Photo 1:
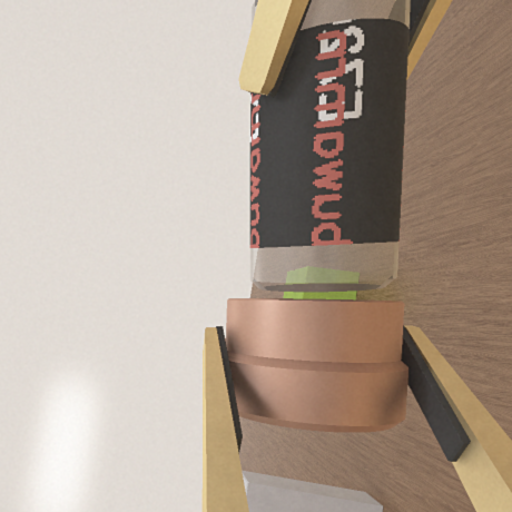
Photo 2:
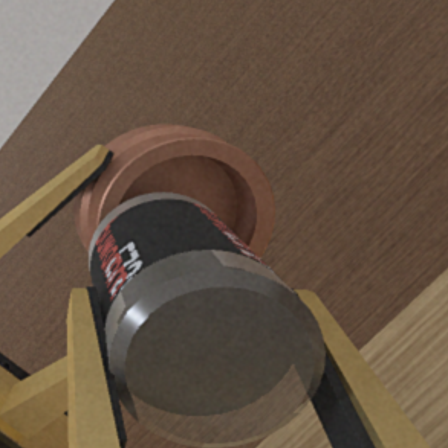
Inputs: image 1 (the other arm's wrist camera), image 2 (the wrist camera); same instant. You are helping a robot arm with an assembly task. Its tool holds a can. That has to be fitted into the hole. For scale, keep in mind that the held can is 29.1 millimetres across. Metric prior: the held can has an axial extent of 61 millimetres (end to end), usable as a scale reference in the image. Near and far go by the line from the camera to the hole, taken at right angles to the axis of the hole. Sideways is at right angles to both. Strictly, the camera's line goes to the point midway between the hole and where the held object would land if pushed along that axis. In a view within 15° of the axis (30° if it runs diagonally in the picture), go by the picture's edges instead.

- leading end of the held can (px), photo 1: (319, 287)
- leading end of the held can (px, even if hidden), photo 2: (155, 254)

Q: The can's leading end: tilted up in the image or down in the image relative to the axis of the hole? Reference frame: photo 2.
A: up

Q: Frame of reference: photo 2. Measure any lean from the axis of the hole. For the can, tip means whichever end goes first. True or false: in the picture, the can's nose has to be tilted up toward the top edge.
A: False

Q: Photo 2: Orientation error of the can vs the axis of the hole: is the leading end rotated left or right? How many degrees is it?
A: right, 6°

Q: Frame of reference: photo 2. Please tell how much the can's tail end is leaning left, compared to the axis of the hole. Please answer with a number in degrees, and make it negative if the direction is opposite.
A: 6
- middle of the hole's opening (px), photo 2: (184, 222)

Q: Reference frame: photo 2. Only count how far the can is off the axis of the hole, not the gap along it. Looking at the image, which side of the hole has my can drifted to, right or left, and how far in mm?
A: Left, 6 mm

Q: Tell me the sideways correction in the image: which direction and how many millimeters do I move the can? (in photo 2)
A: Right, 6 mm
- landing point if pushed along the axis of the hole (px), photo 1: (318, 299)
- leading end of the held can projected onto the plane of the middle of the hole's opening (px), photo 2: (152, 251)
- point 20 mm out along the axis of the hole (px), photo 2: (214, 241)
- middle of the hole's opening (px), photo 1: (309, 299)

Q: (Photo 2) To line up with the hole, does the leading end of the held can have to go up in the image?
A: yes

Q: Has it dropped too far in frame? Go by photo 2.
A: Yes
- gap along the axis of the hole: 3 mm
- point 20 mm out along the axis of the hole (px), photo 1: (314, 215)
